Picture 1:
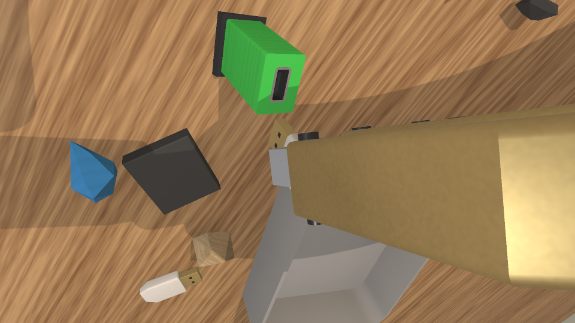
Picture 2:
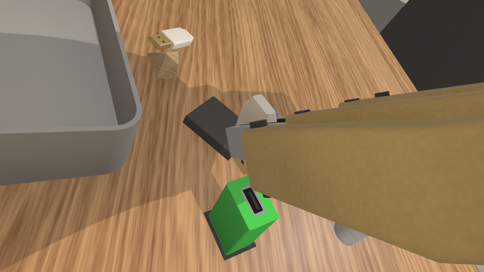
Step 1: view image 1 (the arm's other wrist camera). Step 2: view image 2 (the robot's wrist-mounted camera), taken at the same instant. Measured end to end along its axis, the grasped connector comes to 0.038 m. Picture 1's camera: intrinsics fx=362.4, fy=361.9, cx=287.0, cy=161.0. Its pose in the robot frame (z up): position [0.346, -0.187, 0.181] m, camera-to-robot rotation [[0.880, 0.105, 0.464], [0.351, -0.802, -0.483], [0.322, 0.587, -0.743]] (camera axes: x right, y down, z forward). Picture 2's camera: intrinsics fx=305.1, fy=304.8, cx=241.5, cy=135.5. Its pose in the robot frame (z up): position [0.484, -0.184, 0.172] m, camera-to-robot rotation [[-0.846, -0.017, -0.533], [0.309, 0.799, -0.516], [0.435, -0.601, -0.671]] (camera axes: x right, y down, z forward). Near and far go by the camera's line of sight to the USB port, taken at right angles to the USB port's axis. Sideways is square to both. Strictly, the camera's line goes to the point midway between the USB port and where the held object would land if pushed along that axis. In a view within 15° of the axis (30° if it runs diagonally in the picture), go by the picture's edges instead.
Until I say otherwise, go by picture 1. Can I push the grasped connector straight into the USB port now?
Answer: Not yet. Tilt the grasped connector's tail end 5 degrees right and 5 degrees towards the camera, pivoting on its tip. Shift the grasped connector 0.0130 m right and 0.0108 m towards the camera. Then push it straight in.

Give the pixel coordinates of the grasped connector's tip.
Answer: (276, 130)

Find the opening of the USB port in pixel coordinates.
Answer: (280, 85)

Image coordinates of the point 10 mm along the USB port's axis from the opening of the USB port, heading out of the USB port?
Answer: (293, 97)

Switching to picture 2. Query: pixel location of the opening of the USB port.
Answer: (252, 200)

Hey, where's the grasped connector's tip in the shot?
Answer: (240, 163)

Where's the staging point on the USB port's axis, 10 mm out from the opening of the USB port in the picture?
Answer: (260, 190)

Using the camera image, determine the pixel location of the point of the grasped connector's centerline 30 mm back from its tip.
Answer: (258, 118)

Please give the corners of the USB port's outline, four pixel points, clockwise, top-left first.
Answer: (242, 190), (251, 187), (263, 210), (254, 214)

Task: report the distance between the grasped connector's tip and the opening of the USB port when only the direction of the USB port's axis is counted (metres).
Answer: 0.0049 m

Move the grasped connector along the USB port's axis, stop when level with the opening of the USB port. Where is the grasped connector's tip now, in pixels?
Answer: (237, 169)

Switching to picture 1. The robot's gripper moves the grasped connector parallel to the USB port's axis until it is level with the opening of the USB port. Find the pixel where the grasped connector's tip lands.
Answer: (270, 124)
